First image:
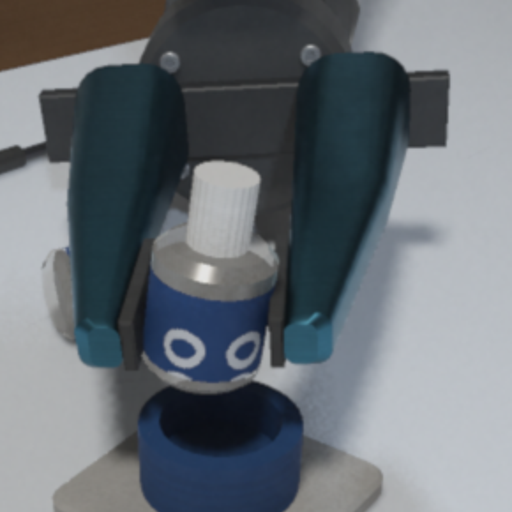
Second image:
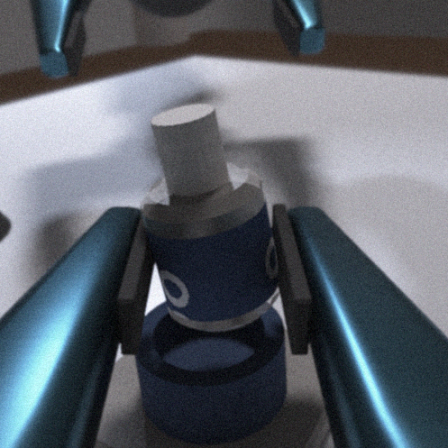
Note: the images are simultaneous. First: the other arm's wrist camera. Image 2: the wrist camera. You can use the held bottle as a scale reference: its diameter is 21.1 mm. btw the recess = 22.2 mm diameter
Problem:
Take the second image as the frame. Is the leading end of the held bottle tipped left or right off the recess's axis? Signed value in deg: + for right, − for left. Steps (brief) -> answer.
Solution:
Leading end at [226, 301]
30 mm back along its center line: [190, 150]
If it were straight, that would be at [212, 147]
The difference has a component of 21.4 px left
At about 6.09 px/mm, that's 21.4 / 6.09 = 3.5 mm
Its back end leans asin(3.5 / 30) = 7° that way, so its leading end points right
Final answer: 7

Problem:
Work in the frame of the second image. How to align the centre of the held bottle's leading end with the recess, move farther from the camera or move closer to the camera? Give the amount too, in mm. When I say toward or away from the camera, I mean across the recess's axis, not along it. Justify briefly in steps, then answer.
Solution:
The second image: leading end at [226, 301], recess at [208, 331]
The first image: leading end at [200, 366], recess at [220, 420]
Let g be the gap along the axis, d the offset away from the second image's camera, and s the offset to the right in the second image
s ≈ 3.9 mm
In the second image it looks 5.0 mm out along the axis: 0.79 g + 0.61 d - 0.01 s = 5.0
In the first image it looks 9.5 mm out along the axis: 0.82 g - 0.57 d + 0.01 s = 9.5
Solving: g = 9.1 mm, d = -3.5 mm
Final answer: Farther, 3.5 mm
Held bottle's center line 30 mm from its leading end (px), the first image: [222, 211]
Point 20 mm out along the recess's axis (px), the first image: [222, 323]
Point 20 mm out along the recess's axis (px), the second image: [198, 241]
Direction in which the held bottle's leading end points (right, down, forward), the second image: [0.20, 0.91, 0.37]
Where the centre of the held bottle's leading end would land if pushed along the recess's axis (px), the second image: [229, 340]
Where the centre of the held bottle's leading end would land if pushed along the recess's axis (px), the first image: [199, 408]
